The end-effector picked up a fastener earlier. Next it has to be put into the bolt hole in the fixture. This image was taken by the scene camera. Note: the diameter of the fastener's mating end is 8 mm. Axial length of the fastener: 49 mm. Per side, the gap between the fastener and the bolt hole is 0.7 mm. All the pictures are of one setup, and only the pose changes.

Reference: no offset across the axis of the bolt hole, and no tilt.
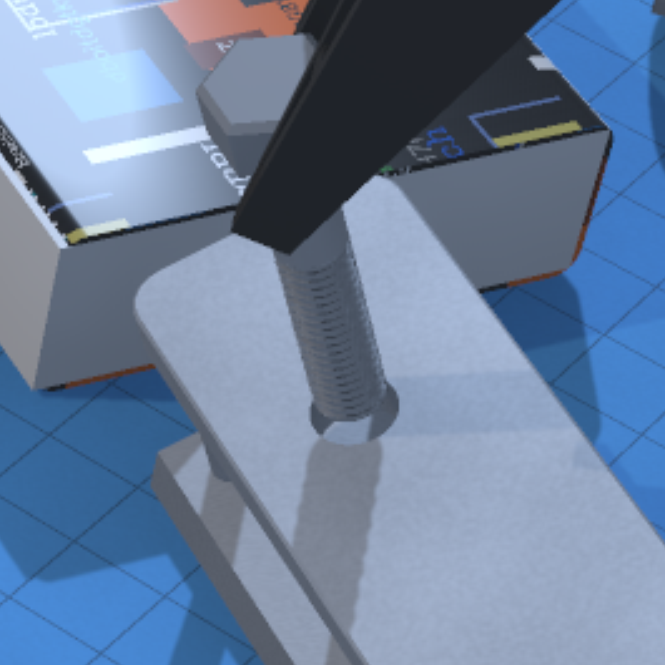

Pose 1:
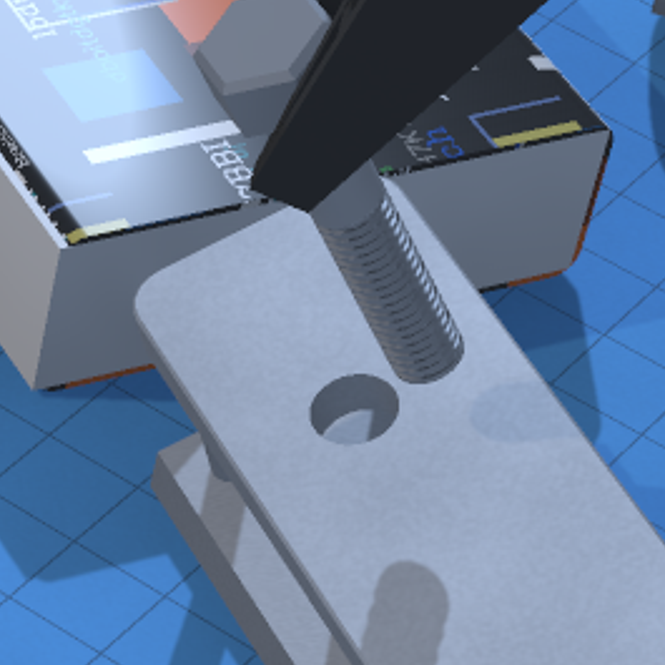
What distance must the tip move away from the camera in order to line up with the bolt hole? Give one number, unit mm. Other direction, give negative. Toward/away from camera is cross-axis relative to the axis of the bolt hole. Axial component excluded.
+3.7

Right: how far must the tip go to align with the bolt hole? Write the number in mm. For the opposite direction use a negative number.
-8.6
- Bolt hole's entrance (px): (354, 409)
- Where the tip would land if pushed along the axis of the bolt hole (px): (443, 415)
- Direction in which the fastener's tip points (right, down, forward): [0.45, 0.61, 0.65]
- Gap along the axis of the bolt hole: 9.9 mm

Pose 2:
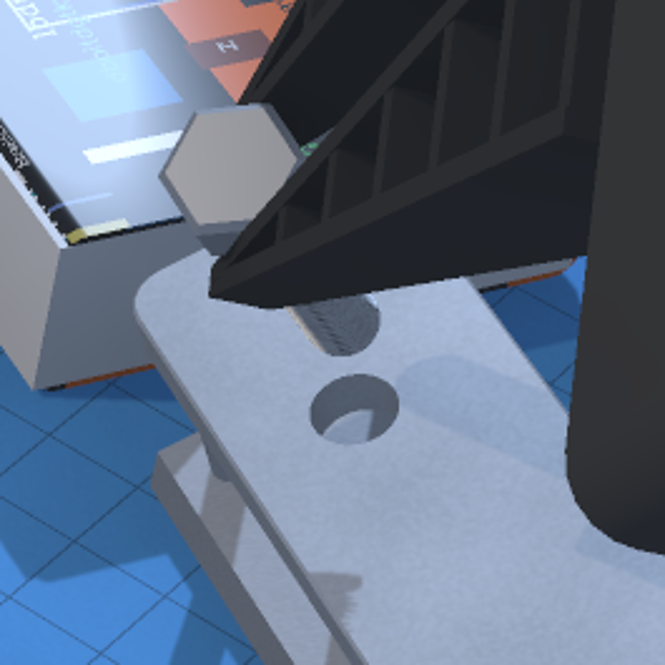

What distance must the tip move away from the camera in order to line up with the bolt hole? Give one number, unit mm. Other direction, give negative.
-2.8

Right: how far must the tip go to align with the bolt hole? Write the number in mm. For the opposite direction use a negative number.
-1.2
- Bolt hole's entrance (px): (354, 409)
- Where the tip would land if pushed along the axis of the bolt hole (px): (360, 386)
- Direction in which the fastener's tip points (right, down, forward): [0.36, 0.27, 0.89]
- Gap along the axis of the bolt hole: 10.7 mm
